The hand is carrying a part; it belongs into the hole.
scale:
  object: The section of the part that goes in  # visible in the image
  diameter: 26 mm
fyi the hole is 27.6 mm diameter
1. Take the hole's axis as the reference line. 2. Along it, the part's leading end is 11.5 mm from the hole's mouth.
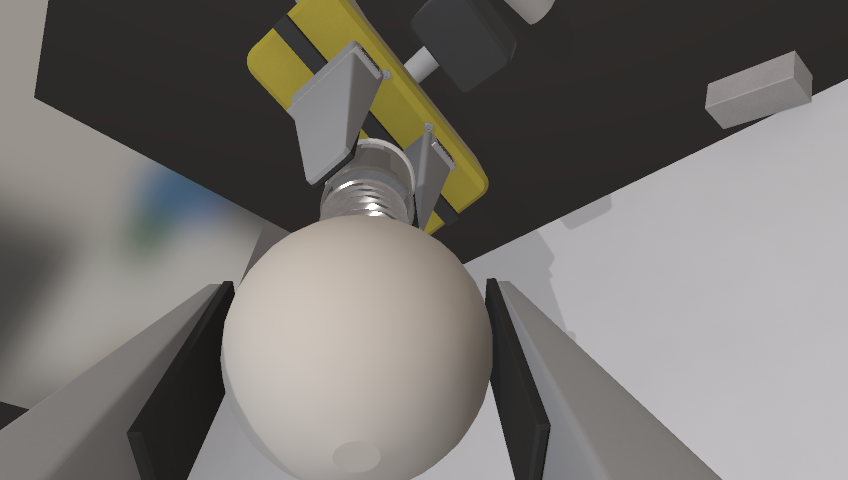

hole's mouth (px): [367, 211]
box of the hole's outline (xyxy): [324, 170, 410, 250]
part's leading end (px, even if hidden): [365, 217]
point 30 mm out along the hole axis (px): [362, 255]
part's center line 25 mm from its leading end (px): [363, 261]
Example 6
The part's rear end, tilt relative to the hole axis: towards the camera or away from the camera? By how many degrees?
3° away
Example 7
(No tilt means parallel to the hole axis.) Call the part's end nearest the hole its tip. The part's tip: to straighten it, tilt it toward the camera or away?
Away, by 3°.
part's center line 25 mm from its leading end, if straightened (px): [360, 256]
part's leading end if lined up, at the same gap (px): [365, 226]
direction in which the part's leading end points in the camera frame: [-0.07, -0.49, 0.87]
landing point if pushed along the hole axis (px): [367, 202]
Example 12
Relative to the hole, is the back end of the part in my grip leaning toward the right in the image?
Yes
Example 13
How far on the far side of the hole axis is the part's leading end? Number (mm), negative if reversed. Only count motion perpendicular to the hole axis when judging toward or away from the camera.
-3.1
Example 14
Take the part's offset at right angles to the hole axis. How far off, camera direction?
3.1 mm too close to the camera.
